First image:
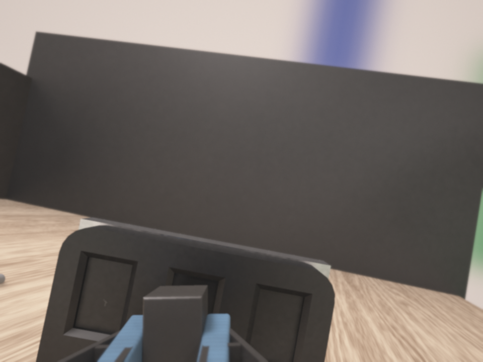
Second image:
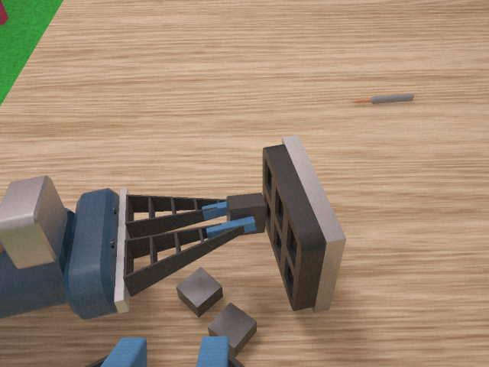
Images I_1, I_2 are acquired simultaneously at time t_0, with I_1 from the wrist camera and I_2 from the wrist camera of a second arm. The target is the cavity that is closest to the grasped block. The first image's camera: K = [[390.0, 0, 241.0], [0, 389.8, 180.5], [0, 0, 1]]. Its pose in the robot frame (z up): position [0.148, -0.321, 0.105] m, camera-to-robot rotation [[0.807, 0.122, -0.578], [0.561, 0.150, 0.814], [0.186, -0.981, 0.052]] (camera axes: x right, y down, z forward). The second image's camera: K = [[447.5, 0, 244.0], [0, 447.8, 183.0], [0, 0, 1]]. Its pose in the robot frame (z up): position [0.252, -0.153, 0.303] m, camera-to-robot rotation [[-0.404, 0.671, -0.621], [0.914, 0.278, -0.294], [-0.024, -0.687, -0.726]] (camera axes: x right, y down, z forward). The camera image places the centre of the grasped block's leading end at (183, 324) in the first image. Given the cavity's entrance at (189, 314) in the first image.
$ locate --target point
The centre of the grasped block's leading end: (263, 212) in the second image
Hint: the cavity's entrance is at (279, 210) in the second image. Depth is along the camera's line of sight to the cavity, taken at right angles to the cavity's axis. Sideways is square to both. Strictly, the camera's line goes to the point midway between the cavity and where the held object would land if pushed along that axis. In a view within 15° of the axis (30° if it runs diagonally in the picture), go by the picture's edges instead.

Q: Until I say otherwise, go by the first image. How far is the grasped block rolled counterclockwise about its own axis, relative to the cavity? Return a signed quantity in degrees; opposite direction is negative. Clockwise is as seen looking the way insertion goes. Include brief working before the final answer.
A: Across its leading end, its midline runs from (159, 325) to (207, 324)
Matched to the cavity, that would run from (160, 320) to (207, 329)
So it's rolled about 11° counterclockwise
Answer: 11
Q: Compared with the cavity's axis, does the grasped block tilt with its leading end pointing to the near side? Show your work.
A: If it were straight, the grasped block would be seen about 19° from end-on
It's seen about 14° from end-on
Its back end leans 19 - 14 = 5° to the near side, so its leading end points to the far side
Answer: no
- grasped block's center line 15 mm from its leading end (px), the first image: (177, 336)
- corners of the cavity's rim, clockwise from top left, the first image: (173, 273), (218, 282), (205, 354), (159, 346)
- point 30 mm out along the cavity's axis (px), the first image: (176, 347)
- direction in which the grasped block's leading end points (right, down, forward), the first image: [-0.02, 0.14, 0.99]
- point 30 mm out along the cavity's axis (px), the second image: (236, 218)
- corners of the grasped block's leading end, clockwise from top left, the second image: (261, 192), (266, 205), (264, 232), (259, 219)
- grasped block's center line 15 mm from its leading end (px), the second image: (241, 215)
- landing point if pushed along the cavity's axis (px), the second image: (278, 209)
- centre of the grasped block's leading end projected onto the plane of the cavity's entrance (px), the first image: (188, 314)
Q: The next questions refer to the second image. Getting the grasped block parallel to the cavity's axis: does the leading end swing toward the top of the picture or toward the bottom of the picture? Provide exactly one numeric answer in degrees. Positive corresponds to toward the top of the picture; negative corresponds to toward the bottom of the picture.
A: 4
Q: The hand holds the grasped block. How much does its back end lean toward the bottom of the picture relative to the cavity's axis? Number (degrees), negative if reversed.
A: -4
